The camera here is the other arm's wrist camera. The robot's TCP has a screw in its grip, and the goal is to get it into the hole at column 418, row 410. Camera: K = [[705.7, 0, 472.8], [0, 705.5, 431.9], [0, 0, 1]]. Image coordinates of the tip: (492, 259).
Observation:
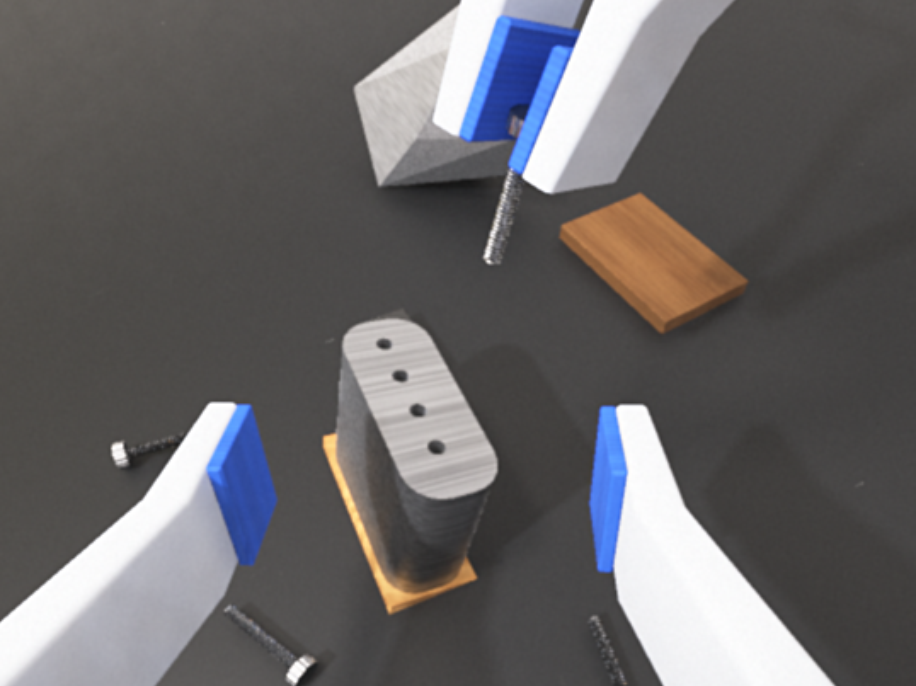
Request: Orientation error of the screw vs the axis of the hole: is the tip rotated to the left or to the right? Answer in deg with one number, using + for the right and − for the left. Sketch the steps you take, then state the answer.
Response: Tip at (492, 259)
10 mm back along its center line: (507, 207)
If it were straight, that would be at (505, 209)
The difference has a component of 1.6 px to the right
At about 6.24 px/mm, that's 1.6 / 6.24 = 0.3 mm
Its back end leans asin(0.3 / 10) = 2° that way, so its tip points to the left
So: -2

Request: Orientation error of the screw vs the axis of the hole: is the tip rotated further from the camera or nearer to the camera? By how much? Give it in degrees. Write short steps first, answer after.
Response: Tip at (492, 259)
10 mm back along its center line: (507, 207)
If it were straight, that would be at (505, 209)
The difference has a component of 2.0 px further from the camera
At about 3.41 px/mm, that's 2.0 / 3.41 = 0.6 mm
Its back end leans asin(0.6 / 10) = 3° that way, so its tip points nearer to the camera
So: Nearer, 3 degrees

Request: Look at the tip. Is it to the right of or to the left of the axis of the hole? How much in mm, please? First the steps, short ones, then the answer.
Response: Tip at (492, 259), hole at (418, 410)
Gap along the axis ≈ 41.9 mm
Pushed straight in, it lands at (451, 417)
Its miss has a component of 34.1 px to the right
Scale that way ≈ 4.66 px/mm
Offset = 34.1 / 4.66 = 7.3 mm
So: Right, 7.3 mm
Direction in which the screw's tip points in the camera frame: [-0.22, 0.66, 0.71]
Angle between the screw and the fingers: 10 degrees
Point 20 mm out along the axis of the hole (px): (431, 343)
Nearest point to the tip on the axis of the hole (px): (450, 249)
